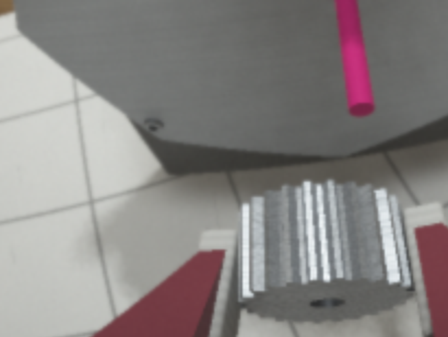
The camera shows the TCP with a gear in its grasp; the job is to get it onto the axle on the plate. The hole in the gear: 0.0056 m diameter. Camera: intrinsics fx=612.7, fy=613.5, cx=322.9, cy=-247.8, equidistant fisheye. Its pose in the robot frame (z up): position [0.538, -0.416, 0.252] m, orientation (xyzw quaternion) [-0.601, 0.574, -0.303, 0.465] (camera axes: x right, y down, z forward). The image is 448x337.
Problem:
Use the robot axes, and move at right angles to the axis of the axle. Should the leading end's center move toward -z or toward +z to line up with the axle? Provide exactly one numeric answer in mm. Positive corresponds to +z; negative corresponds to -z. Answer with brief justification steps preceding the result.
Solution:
Move to the right ≈ 9.7 mm, along [0.23, -0.97, -0.10]
Move further from the camera ≈ -1.0 mm, along [-0.02, 0.10, -1.00]
z: 9.7 × -0.1 + -1.0 × -1.0 = 0.0 mm
Answer: 0.0
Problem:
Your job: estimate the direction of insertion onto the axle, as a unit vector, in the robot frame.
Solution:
[0.97, 0.23, 0.00]
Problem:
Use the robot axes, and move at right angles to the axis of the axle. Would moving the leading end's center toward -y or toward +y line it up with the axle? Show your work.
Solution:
Move to the right ≈ 9.7 mm, along [0.23, -0.97, -0.10]
Move further from the camera ≈ -1.0 mm, along [-0.02, 0.10, -1.00]
y: 9.7 × -0.97 + -1.0 × 0.1 = -9.5 mm
Answer: -y
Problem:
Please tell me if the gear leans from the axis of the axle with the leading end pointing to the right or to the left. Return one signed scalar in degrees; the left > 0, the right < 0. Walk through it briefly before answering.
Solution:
Leading end at x=319, y=215
10 mm back along its center line: x=324, y=265
If it were straight, that would be at x=324, y=265
The difference has a component of 0.0 px to the left
At about 6.17 px/mm, that's 0.0 / 6.17 = 0.0 mm
Its back end leans asin(0.0 / 10) = 0° that way
Answer: 0
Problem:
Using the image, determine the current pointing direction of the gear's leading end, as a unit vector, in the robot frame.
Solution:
[0.97, 0.23, 0.00]
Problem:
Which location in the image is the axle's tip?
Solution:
x=361, y=109
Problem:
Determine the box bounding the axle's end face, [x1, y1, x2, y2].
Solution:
[348, 102, 375, 116]
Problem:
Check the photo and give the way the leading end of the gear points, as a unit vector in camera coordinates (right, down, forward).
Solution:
[-0.07, -0.38, 0.92]
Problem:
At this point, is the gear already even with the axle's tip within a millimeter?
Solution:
no
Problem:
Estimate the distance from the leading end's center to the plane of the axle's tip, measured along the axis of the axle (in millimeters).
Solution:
22.0
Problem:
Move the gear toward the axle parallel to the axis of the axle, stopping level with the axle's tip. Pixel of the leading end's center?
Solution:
x=312, y=117
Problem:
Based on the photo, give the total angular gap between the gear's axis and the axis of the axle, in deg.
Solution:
0
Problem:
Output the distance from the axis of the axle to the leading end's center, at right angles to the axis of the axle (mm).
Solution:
9.8
